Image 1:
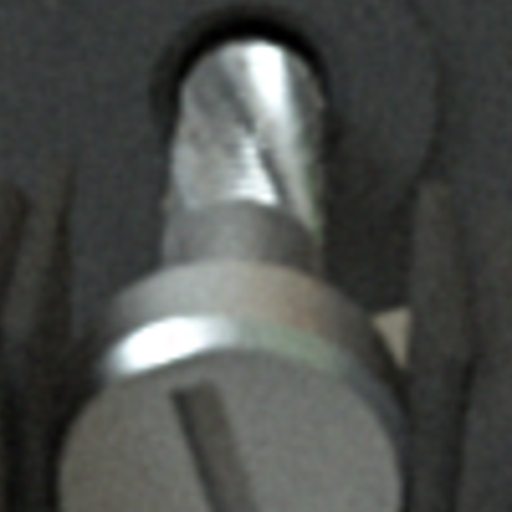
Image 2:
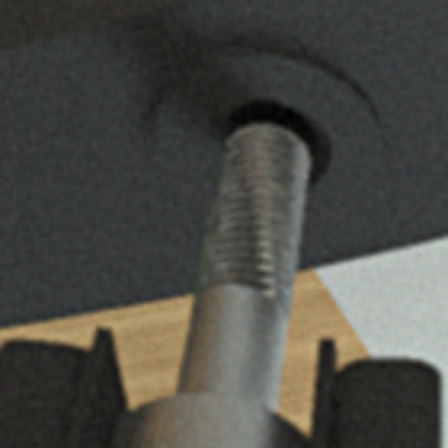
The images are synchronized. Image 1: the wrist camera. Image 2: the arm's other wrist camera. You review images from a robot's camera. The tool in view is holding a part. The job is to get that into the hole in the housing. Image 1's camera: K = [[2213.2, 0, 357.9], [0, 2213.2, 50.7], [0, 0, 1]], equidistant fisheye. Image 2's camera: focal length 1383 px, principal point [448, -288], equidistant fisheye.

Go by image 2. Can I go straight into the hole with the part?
Yes. It's lined up and straight, so push it straight in.
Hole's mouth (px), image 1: [251, 98]
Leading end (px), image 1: [250, 105]
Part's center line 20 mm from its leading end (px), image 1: [242, 260]
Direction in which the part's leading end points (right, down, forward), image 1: [-0.02, -0.35, 0.94]
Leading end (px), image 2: [266, 155]
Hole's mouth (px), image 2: [268, 148]
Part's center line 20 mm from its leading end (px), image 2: [240, 310]
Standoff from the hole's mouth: 1 mm
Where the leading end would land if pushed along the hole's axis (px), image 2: [268, 148]
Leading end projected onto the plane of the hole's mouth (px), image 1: [251, 98]
